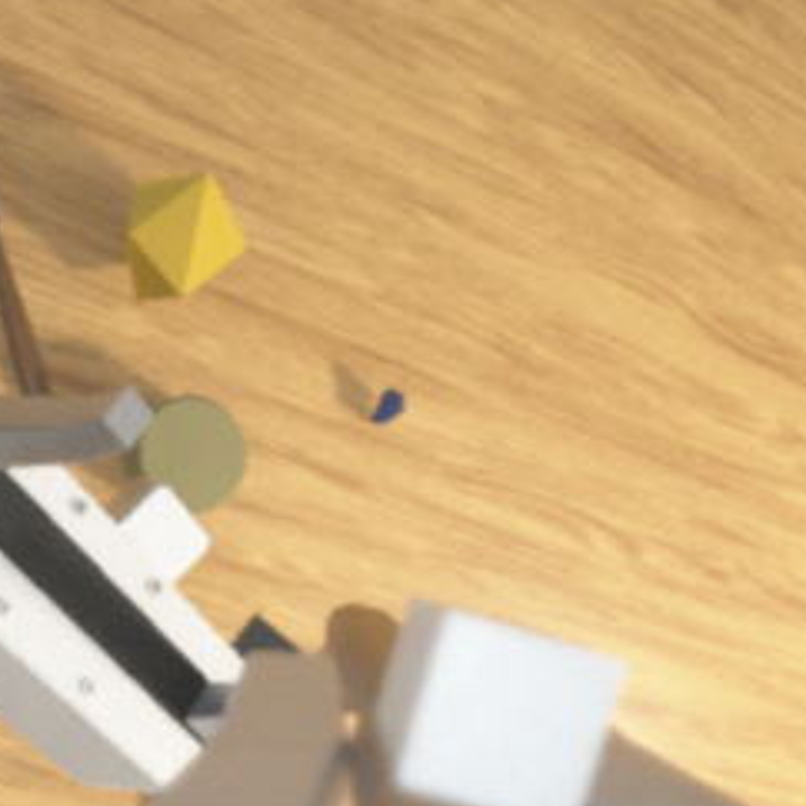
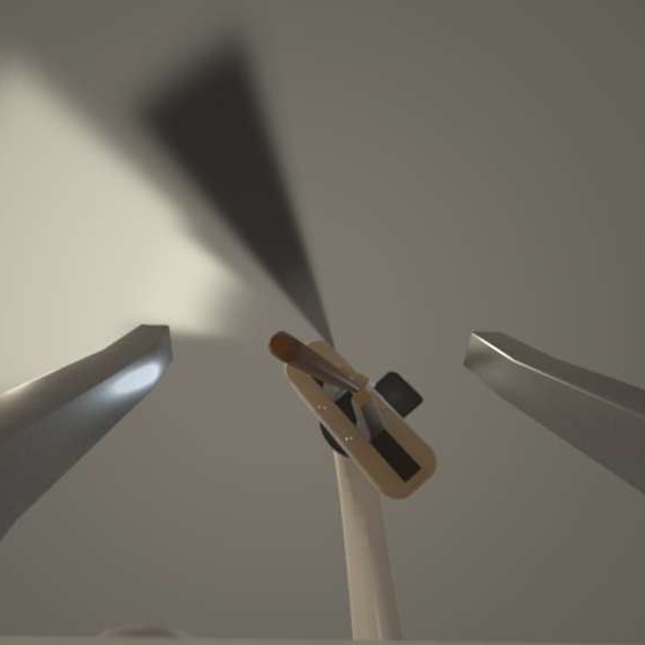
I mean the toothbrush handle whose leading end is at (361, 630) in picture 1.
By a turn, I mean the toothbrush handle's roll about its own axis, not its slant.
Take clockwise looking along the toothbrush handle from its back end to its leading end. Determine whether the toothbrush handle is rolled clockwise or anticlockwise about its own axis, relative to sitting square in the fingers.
clockwise

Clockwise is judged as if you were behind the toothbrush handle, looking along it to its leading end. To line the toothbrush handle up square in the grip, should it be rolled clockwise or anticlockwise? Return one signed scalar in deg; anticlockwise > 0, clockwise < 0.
+14.3
